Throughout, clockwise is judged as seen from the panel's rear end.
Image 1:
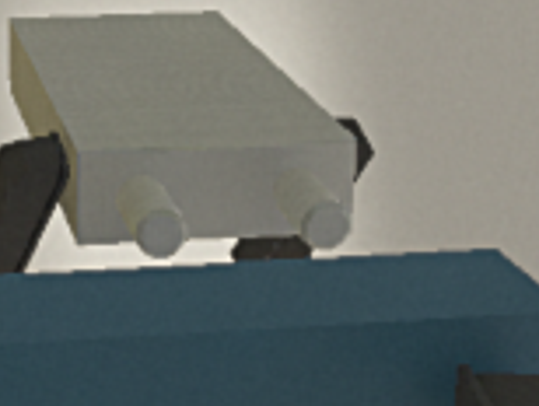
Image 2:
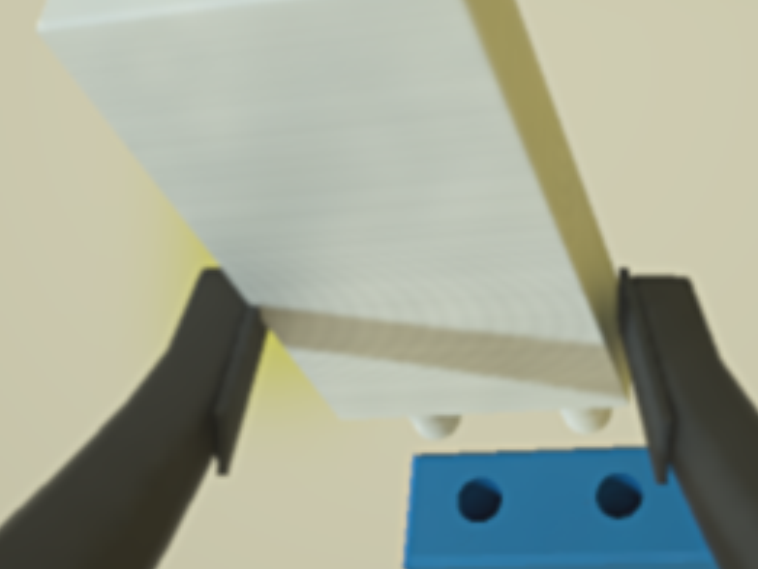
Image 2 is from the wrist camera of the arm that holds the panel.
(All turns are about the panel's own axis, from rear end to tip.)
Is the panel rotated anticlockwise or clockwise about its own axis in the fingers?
Clockwise
